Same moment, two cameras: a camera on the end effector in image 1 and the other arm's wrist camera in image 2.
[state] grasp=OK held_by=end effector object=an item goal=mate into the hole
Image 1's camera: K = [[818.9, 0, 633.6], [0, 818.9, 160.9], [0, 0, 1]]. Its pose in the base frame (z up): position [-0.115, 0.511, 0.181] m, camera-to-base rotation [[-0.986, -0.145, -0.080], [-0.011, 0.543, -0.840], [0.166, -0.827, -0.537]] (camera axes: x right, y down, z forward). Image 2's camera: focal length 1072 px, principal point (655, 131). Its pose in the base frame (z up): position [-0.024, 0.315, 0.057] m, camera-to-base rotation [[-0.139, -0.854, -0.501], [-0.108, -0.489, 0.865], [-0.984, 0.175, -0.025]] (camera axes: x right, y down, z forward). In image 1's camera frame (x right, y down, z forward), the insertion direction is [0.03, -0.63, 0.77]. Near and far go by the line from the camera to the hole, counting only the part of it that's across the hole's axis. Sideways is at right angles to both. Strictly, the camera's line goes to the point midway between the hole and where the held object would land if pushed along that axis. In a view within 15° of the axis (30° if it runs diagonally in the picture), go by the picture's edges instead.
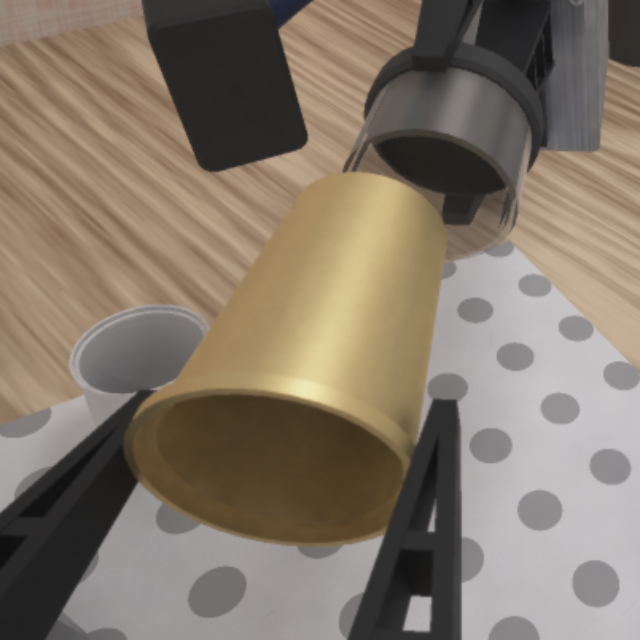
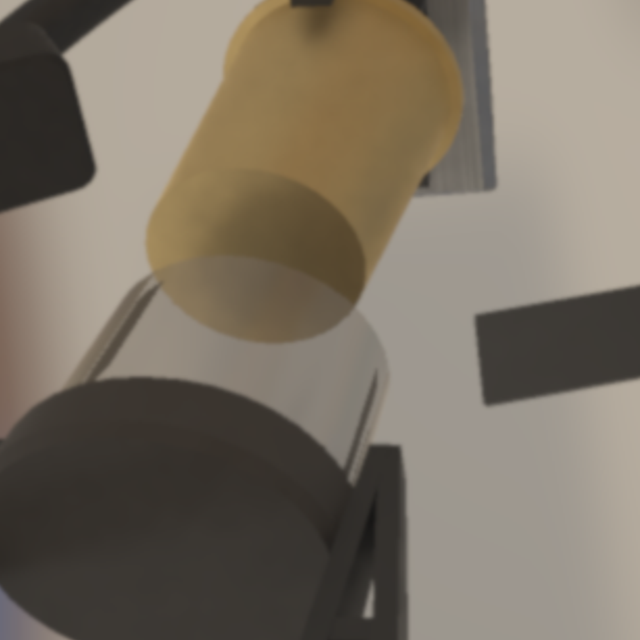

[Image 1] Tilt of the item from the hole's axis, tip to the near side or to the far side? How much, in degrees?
1 degree to the far side
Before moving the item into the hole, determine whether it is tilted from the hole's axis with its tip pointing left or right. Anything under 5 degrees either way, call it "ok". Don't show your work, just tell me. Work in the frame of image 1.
ok
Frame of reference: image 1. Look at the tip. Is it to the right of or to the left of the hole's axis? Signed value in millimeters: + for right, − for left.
-7
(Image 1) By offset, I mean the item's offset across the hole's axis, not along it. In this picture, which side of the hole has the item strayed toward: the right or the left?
It has strayed toward the left.
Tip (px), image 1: (370, 230)
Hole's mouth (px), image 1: (430, 199)
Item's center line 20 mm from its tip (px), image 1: (331, 333)
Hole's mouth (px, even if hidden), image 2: (251, 365)
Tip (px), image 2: (256, 260)
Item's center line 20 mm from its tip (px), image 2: (307, 164)
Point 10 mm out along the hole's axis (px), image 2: (281, 303)
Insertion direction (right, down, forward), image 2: [-0.01, 0.51, -0.86]
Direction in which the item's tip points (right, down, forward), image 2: [0.01, 0.49, -0.87]
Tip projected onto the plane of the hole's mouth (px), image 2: (228, 312)
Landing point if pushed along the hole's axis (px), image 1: (385, 193)
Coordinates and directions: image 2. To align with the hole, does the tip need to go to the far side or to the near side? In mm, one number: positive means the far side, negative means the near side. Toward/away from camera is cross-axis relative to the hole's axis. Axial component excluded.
6
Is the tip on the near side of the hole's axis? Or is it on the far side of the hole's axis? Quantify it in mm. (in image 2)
6 mm to the near side
